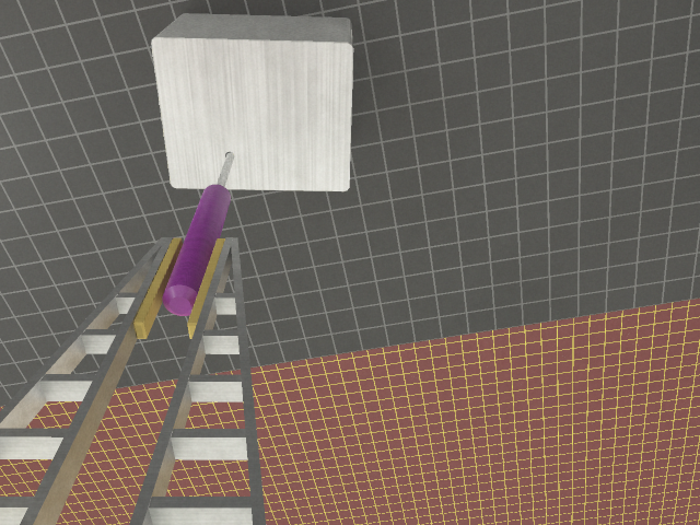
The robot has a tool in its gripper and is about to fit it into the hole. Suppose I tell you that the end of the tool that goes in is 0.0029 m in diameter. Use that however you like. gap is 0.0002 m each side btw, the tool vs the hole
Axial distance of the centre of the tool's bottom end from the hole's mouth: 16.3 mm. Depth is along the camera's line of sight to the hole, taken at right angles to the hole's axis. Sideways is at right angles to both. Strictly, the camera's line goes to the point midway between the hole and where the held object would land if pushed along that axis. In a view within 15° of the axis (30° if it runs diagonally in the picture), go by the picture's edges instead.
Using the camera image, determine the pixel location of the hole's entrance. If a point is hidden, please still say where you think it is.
(229, 156)
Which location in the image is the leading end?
(231, 152)
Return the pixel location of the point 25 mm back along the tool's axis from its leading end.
(223, 177)
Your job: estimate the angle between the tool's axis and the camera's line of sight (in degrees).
22
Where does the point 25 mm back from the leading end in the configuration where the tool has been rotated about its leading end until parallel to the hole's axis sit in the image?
(221, 179)
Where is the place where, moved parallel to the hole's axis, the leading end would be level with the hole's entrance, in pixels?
(237, 137)
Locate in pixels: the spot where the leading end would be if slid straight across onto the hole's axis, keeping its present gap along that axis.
(223, 171)
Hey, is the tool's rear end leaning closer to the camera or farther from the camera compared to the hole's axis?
Closer
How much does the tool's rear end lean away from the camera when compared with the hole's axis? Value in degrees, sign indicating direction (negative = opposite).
-2
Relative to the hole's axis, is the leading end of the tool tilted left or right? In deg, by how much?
1° left
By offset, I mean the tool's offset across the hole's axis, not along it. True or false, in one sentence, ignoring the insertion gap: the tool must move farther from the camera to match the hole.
True, it must move farther from the camera.
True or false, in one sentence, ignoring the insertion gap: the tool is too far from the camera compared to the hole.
False, it is not too far from the camera.
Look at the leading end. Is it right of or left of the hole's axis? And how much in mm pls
0 mm
